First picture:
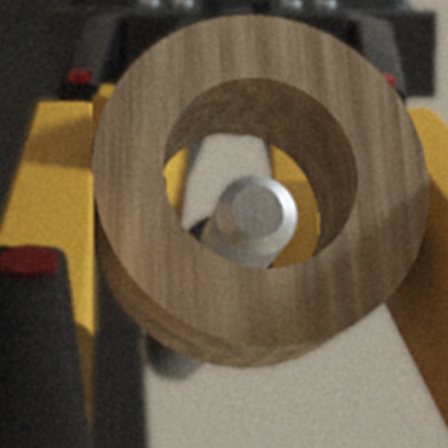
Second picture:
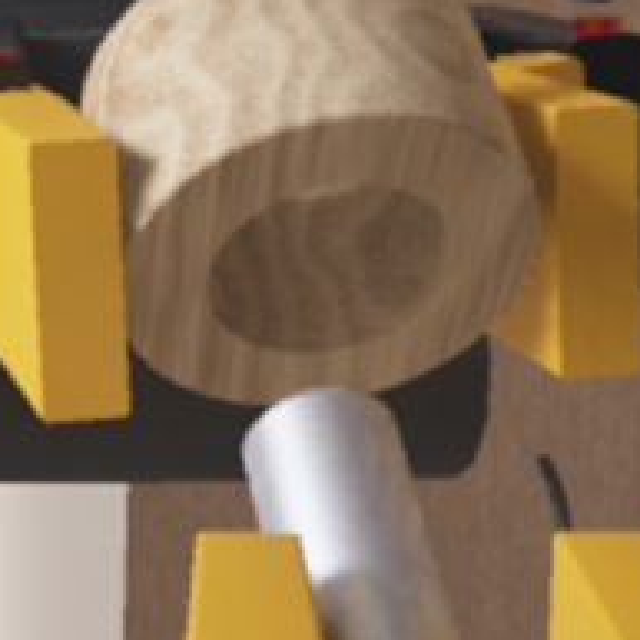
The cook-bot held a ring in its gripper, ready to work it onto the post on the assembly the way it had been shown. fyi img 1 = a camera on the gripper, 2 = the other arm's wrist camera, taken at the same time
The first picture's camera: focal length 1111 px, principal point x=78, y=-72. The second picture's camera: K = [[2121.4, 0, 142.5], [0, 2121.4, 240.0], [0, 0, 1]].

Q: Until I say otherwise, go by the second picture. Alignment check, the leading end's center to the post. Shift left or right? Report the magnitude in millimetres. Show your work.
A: Leading end at x=331, y=271, post at x=314, y=418
Gap along the axis ≈ 17.2 mm
Pushed straight on, it lands at x=380, y=451
Its miss has a component of 55.8 px right
Scale that way ≈ 14.35 px/mm
Offset = 55.8 / 14.35 = 3.9 mm
So: 3.9 mm left
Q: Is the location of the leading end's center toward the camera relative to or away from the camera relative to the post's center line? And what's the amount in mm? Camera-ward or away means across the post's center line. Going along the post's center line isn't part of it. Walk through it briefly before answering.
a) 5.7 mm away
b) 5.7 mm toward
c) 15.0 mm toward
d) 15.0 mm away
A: The second picture: leading end at x=331, y=271, post at x=314, y=418
The first picture: leading end at x=235, y=215, post at x=258, y=211
Let g be the gap along the axis, d the offset away from the second picture's camera, and s the offset to the right in the second picture
s ≈ 3.9 mm
In the second picture it looks 10.5 mm out along the axis: 0.81 g - 0.59 d + 0.01 s = 10.5
In the first picture it looks -1.8 mm out along the axis: 0.27 g - 0.92 d - 0.29 s = -1.8
Solving: g = 17.1 mm, d = 5.7 mm
So: a
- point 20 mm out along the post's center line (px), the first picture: x=283, y=170
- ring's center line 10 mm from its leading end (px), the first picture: x=246, y=193
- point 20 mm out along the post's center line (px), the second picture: x=261, y=209
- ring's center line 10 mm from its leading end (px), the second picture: x=305, y=178
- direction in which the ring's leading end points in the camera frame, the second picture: [0.15, 0.73, -0.67]
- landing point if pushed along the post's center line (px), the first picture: x=218, y=245
